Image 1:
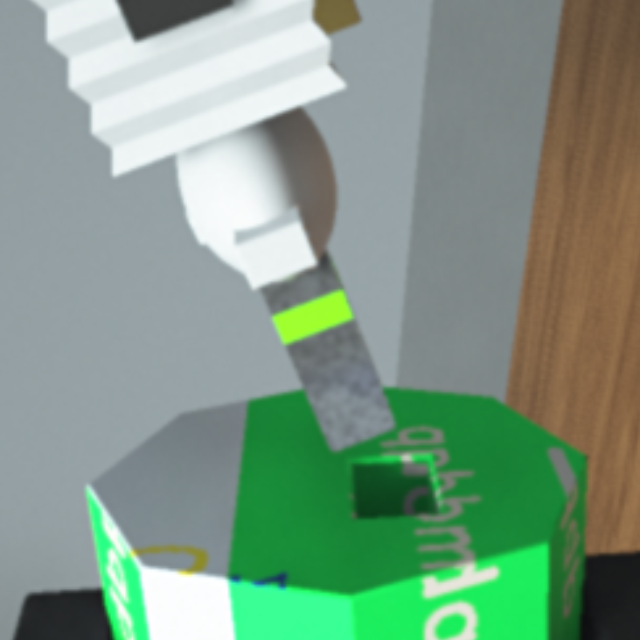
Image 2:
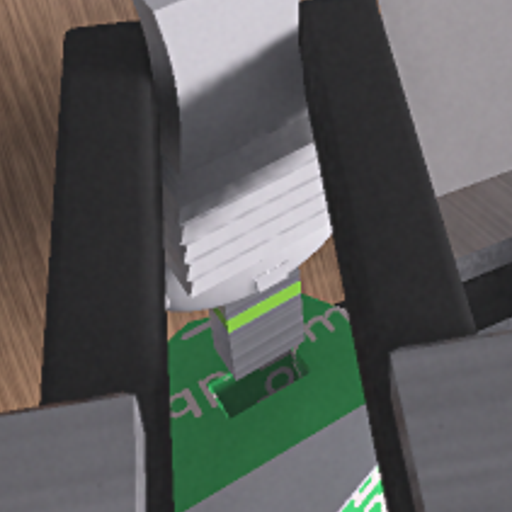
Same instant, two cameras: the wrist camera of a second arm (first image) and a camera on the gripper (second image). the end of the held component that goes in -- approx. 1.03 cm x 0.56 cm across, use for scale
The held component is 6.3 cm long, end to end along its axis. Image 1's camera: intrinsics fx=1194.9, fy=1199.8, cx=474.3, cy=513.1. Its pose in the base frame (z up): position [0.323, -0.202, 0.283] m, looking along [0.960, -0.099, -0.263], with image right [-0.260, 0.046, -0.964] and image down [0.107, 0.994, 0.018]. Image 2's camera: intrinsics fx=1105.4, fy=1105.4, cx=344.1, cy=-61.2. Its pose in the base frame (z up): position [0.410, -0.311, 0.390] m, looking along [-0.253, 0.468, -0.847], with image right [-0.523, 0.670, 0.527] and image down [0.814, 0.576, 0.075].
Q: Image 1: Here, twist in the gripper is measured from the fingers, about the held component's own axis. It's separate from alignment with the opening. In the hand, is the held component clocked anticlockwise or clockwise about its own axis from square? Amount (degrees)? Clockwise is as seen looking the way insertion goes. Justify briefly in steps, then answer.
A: Across its tip, its midline runs from x=328, y=427 to x=386, y=404
Square in the fingers, that would run from x=329, y=420 to x=386, y=410
So it's rolled about 24° anticlockwise
Final answer: 24° anticlockwise
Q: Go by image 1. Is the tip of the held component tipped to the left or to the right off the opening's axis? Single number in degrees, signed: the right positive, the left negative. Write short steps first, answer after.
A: Tip at x=357, y=415
30 mm back along its center line: x=211, y=64
If it were straight, that would be at x=336, y=37
The difference has a component of 125.1 px to the left
At about 13.8 px/mm, that's 125.1 / 13.8 = 9.1 mm
Its tail end leans asin(9.1 / 30) = 18° that way, so its tip points to the right
Final answer: 18
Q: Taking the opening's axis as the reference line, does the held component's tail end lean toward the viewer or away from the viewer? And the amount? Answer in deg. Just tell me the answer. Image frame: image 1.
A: 4° toward
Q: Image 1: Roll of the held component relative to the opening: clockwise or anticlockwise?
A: anticlockwise
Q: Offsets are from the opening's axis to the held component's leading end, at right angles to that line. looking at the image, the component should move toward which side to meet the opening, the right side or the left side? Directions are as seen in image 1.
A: the right side
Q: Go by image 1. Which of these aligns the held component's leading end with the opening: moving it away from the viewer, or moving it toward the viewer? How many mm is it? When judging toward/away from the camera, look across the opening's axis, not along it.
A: 1.0 mm away
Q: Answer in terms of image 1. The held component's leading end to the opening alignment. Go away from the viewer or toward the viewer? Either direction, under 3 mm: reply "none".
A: none
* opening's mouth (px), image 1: x=393, y=484
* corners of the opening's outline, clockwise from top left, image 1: x=351, y=459, x=427, y=455, x=440, y=511, x=356, y=517
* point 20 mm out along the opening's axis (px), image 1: x=384, y=262
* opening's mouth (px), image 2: x=259, y=378
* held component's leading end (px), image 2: x=259, y=346
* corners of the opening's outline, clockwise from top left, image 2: x=210, y=385, x=286, y=343, x=308, y=371, x=229, y=416
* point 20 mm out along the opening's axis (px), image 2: x=219, y=259
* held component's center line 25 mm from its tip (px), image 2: x=244, y=217
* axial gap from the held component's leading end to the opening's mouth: 7.1 mm
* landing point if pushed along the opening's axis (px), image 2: x=273, y=387
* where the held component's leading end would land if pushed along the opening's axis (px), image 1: x=361, y=491
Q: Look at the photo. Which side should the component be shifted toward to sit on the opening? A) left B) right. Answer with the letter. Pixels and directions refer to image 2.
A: A
